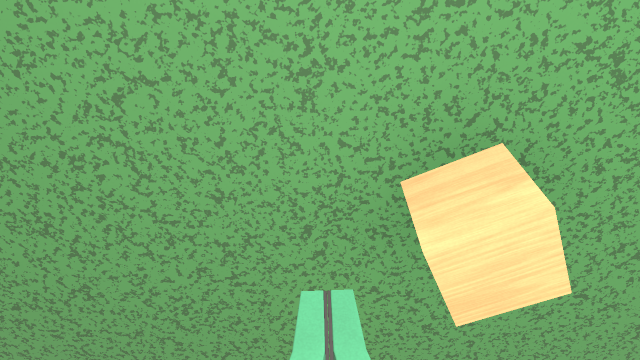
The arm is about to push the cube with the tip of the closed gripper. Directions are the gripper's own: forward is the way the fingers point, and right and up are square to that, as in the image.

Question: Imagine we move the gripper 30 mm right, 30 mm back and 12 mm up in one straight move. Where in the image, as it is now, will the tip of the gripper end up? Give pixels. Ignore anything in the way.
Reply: [444, 354]

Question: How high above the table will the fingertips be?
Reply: 63 mm

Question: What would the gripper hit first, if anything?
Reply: Nothing
